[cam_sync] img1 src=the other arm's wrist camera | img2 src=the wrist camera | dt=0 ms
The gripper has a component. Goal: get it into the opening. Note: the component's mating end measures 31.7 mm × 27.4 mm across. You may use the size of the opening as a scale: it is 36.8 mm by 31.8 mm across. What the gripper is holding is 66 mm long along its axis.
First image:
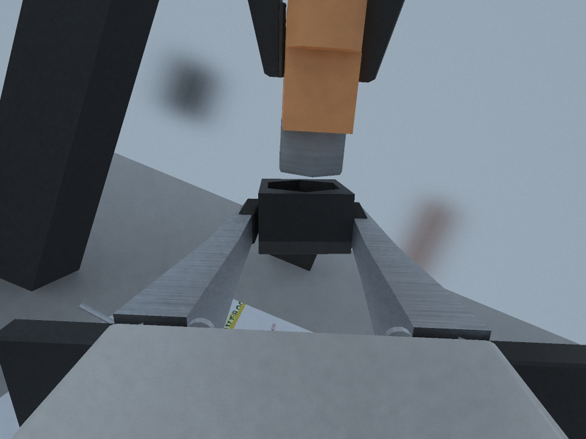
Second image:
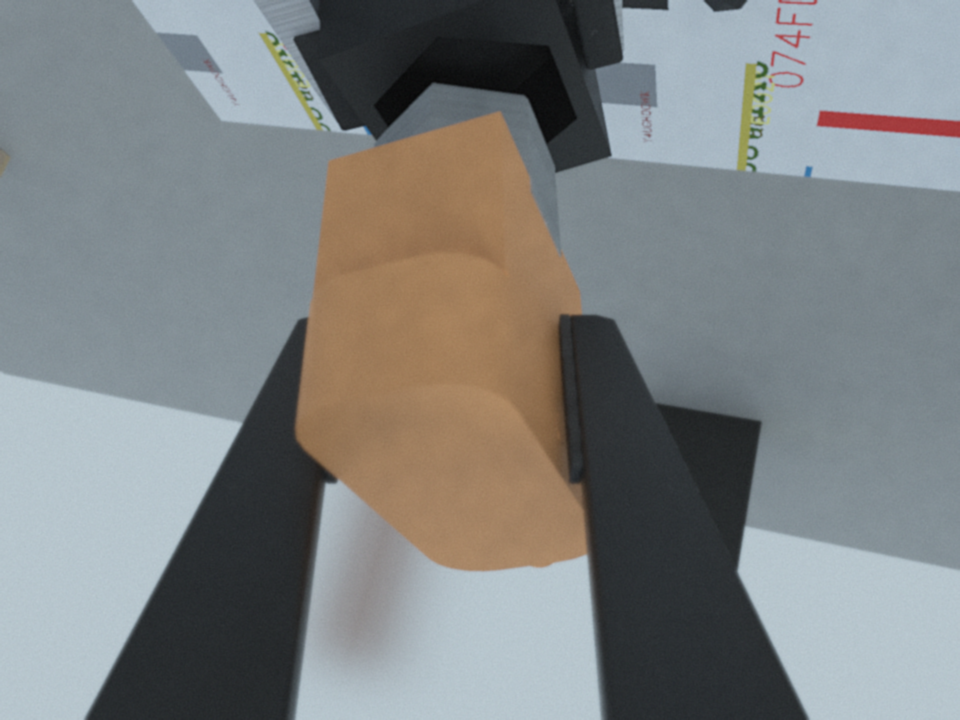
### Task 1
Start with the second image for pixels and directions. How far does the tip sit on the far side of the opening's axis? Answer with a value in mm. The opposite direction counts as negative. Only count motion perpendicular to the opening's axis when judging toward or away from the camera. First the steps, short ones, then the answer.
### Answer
The second image: tip at (465,148), opening at (477,112)
The first image: tip at (308,169), opening at (302,185)
Let g be the gap along the axis, d the offset away from the second image's camera, and s the offset to the right in the second image
s ≈ -2.7 mm
In the second image it looks 5.9 mm out along the axis: 0.72 g + 0.69 d + 0.01 s = 5.9
In the first image it looks 7.1 mm out along the axis: 0.99 g + 0.15 d + 0.03 s = 7.1
Solving: g = 7.1 mm, d = 1.2 mm
So: 1.2
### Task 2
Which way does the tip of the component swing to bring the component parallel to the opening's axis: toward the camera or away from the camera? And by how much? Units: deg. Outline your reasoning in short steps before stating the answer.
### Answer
Tip at (465,148)
50 mm back along its center line: (466,394)
If it were straight, that would be at (489,407)
The difference has a component of 12.8 px toward the camera
At about 3.02 px/mm, that's 12.8 / 3.02 = 4.2 mm
Its rear end leans asin(4.2 / 50) = 5° that way, so its tip points away from the camera
So: toward, 5°
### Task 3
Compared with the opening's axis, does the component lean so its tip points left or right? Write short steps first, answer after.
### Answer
Tip at (465,148)
50 mm back along its center line: (466,394)
If it were straight, that would be at (489,407)
The difference has a component of 21.5 px left
At about 6.87 px/mm, that's 21.5 / 6.87 = 3.1 mm
Its rear end leans asin(3.1 / 50) = 4° that way, so its tip points right
So: right
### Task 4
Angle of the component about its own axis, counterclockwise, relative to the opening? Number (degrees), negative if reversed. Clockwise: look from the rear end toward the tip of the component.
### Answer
-1
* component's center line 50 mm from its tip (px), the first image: (318,50)
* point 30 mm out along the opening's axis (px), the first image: (304,118)
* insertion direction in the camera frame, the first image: [-0.02, 0.97, 0.23]
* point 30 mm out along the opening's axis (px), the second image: (491,250)
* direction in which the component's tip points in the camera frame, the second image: [-0.01, -0.84, 0.55]
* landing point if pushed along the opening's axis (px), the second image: (462,118)
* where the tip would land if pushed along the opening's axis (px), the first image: (308,185)
